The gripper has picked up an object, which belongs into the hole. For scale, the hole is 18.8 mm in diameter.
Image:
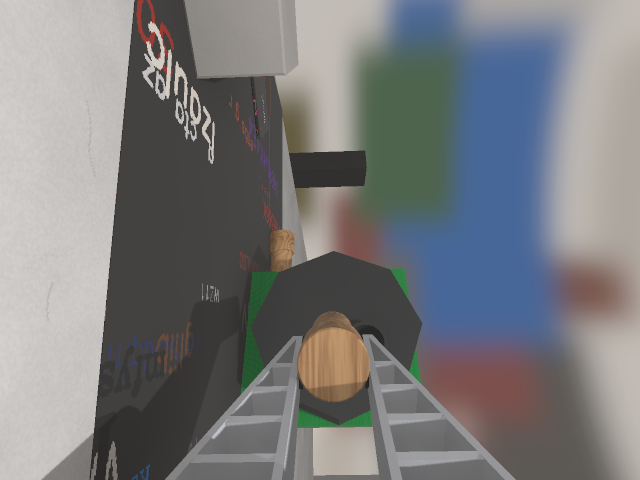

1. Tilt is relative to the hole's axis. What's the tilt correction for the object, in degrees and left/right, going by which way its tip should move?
4° right
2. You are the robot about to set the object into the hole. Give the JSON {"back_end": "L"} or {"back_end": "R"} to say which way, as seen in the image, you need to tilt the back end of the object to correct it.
{"back_end": "L"}
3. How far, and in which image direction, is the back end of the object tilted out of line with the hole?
4° to the right
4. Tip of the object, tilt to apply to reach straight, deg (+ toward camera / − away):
28°
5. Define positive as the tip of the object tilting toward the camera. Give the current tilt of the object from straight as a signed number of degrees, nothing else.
-28
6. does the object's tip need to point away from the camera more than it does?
no
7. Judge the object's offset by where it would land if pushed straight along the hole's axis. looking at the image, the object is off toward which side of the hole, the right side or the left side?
the left side
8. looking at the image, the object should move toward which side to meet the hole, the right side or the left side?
the right side
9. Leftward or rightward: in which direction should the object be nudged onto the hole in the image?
Rightward
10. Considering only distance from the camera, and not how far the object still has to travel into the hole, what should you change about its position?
Move it farther from the camera
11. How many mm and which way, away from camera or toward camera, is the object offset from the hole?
5.8 mm toward the camera.
